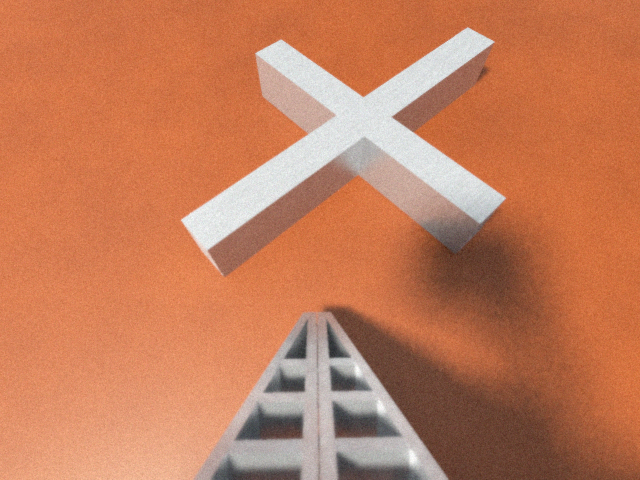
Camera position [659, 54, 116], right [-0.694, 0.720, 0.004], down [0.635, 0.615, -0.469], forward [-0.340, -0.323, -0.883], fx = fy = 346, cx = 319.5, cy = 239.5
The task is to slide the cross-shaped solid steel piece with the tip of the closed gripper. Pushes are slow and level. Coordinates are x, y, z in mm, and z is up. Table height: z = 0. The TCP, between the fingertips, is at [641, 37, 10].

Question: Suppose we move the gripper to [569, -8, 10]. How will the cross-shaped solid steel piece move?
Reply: It slides along with almost no turn.

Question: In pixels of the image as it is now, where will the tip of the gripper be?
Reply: [361, 131]

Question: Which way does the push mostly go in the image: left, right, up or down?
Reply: up

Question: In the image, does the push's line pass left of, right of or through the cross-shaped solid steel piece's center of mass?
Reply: Through it

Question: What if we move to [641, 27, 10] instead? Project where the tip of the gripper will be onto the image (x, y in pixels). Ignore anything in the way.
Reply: [294, 310]

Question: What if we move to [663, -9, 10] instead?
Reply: [170, 282]
